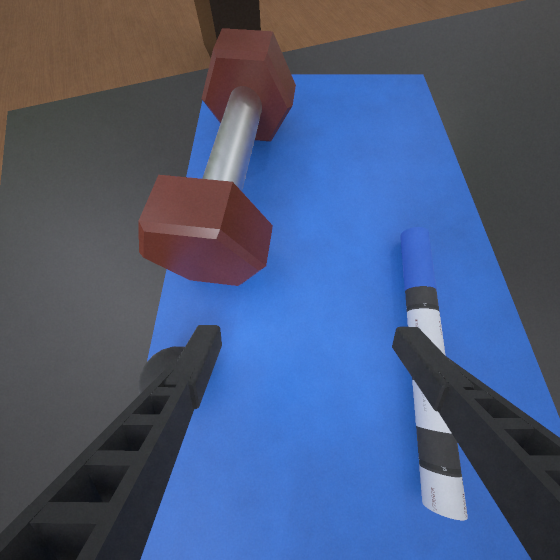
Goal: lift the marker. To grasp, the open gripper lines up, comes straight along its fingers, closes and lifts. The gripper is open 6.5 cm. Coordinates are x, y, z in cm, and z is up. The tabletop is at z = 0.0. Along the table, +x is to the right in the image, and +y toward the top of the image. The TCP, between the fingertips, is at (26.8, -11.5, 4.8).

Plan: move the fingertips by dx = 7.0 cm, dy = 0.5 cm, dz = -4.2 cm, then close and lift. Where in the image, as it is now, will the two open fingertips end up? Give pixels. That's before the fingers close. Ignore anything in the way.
(366, 338) and (484, 339)

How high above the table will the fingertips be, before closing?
0.7 cm

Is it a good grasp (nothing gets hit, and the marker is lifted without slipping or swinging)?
Yes

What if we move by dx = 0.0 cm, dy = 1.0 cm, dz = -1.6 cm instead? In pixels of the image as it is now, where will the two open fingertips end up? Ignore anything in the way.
(231, 318) and (373, 319)

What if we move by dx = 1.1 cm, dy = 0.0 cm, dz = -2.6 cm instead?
(257, 344) and (392, 345)

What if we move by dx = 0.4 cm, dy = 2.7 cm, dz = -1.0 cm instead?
(240, 279) and (381, 280)

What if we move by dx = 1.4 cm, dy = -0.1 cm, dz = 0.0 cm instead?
(258, 338) and (431, 340)
